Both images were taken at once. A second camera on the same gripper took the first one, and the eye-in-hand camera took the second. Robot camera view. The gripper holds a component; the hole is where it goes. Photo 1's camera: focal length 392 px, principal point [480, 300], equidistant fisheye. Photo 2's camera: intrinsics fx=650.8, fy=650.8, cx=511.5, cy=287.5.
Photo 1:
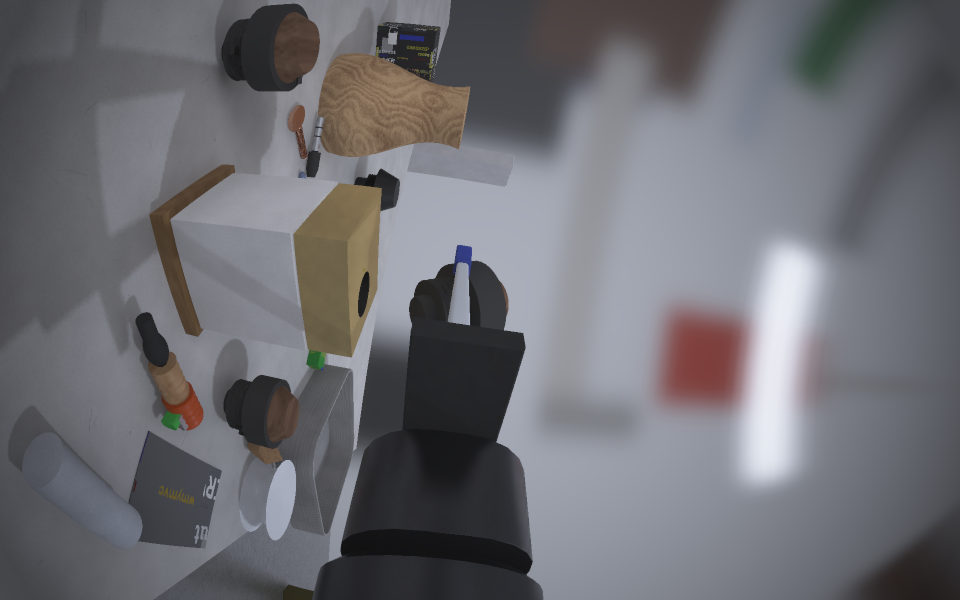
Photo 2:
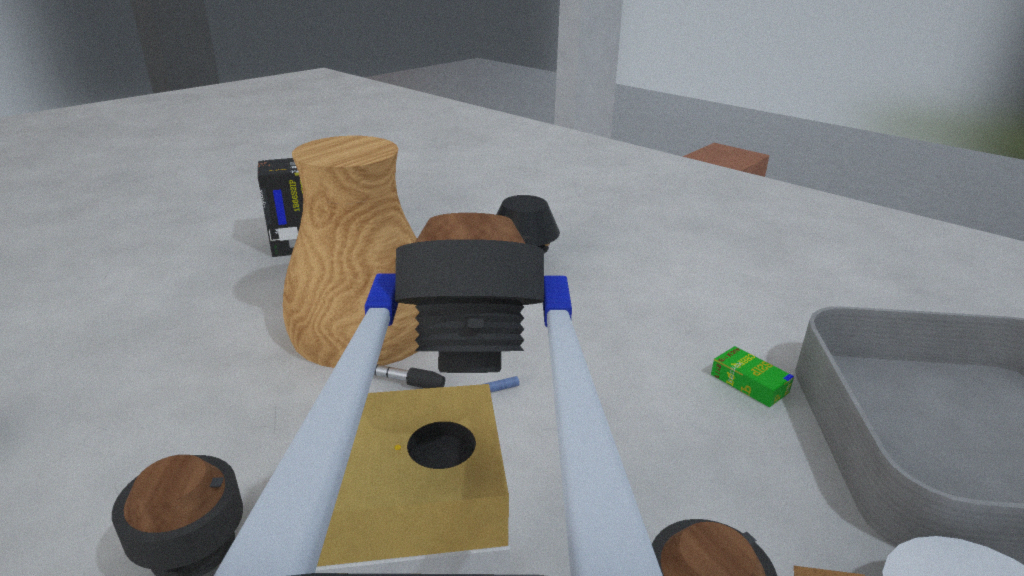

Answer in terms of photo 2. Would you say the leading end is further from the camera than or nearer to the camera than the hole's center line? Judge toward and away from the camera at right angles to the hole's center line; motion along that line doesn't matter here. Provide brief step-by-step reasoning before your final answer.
Photo 2: leading end at [469, 371], hole at [441, 444]
Photo 1: leading end at [417, 315], hole at [363, 294]
Let g be the gap along the axis, d the offset away from photo 2's camera, and s the offset to the right in photo 2
s ≈ 9.4 mm
In photo 2 it looks 20.3 mm out along the axis: 0.74 g + 0.68 d - 0.02 s = 20.3
In photo 1 it looks 26.7 mm out along the axis: 0.98 g + 0.17 d + 0.12 s = 26.7
Solving: g = 25.7 mm, d = 2.1 mm
Answer: Further
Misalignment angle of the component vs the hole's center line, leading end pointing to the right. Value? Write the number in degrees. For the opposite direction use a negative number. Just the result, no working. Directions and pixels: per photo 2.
-2
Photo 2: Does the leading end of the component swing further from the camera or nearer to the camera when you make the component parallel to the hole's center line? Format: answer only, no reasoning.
Further
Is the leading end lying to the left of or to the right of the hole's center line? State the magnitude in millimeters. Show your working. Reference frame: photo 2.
Leading end at [469, 371], hole at [441, 444]
Gap along the axis ≈ 25.7 mm
Pushed straight in, it lands at [471, 437]
Its miss has a component of 29.8 px to the right
Scale that way ≈ 3.17 px/mm
Offset = 29.8 / 3.17 = 9.4 mm
Answer: 9.4 mm right
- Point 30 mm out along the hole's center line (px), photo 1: [427, 304]
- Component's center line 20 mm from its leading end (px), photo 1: [452, 308]
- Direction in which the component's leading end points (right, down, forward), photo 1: [-0.81, 0.16, -0.56]
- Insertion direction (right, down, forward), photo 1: [-0.98, -0.15, -0.09]
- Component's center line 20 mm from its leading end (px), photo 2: [470, 305]
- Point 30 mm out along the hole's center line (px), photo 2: [437, 366]
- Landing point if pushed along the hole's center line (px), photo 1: [365, 307]
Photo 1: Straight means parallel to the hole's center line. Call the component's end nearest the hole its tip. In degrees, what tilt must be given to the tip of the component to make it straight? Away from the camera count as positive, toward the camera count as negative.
+30°
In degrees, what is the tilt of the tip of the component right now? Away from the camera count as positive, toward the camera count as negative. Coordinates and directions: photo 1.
-30°
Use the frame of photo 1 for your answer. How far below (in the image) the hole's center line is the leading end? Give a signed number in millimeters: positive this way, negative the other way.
6.1
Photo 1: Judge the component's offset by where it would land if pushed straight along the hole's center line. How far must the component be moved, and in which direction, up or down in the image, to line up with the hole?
6.1 mm up
